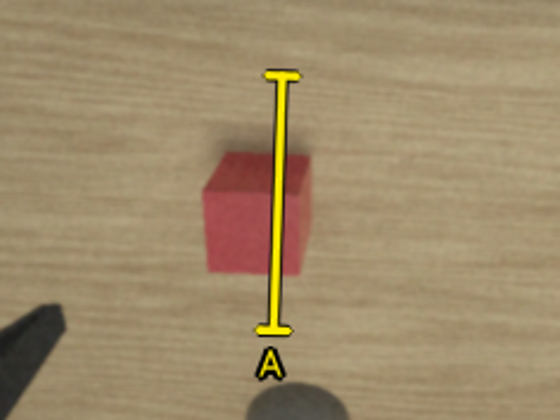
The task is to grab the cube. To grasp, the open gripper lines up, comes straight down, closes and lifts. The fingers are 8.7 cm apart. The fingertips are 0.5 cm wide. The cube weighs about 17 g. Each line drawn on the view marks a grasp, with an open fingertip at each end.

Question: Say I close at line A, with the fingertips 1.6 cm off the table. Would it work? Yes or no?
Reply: Yes
